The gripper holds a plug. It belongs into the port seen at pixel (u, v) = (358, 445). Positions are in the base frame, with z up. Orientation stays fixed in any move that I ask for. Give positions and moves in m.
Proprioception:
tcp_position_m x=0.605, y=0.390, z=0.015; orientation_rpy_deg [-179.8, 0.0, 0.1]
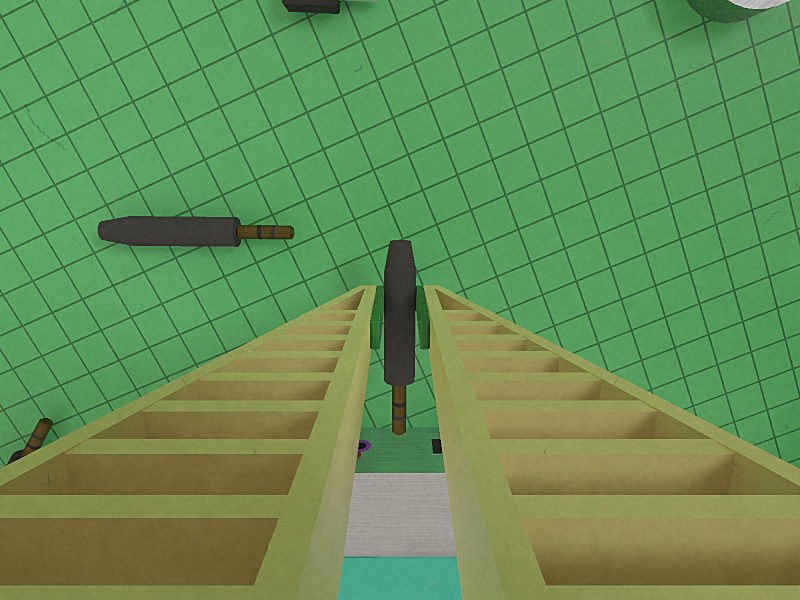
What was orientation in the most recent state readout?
[-179.8, 0.0, 0.1]

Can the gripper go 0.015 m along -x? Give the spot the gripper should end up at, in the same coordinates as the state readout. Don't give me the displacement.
x=0.590, y=0.390, z=0.015
